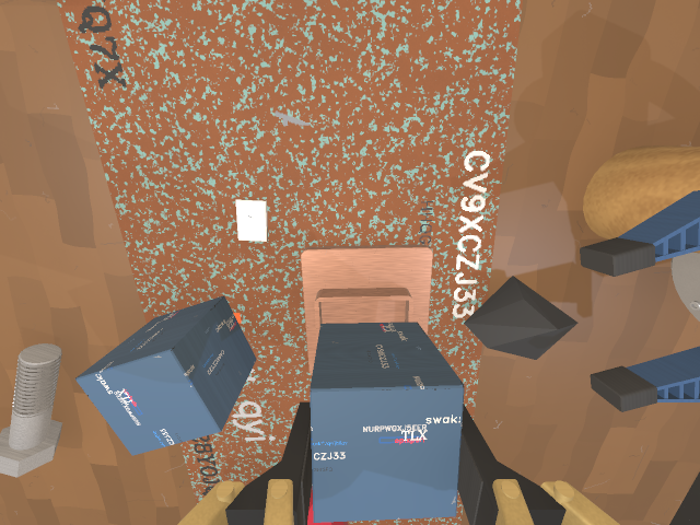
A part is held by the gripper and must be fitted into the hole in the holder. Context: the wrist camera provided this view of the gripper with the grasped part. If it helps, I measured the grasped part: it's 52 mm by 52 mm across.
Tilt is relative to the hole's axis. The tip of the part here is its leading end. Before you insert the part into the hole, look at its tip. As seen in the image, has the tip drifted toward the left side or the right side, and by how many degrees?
The left side, 3 degrees

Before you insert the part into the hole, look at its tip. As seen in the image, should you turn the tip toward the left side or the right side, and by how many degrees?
The right side, 3 degrees

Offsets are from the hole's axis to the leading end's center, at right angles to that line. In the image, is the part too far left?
No

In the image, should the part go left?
Yes

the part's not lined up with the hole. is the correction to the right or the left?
to the left

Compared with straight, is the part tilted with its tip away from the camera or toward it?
It's tilted with its tip away from the camera.

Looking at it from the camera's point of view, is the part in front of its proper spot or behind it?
behind
